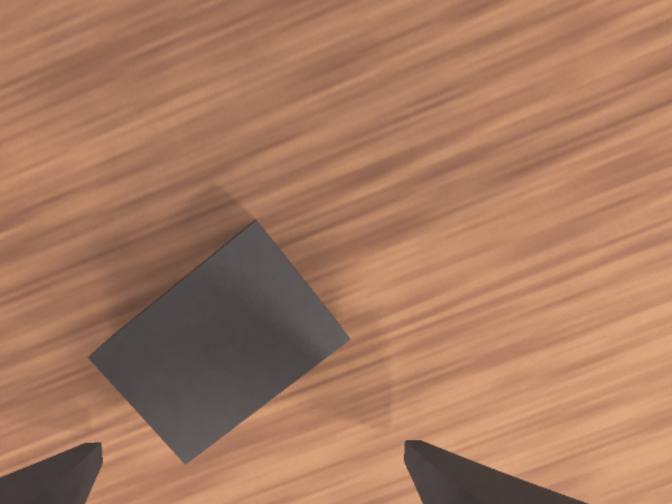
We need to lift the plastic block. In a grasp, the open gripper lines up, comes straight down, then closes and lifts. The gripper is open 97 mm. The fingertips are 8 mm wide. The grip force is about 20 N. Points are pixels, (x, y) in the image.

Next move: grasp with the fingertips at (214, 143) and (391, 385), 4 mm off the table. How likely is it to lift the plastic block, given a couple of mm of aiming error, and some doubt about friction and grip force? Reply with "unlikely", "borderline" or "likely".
borderline
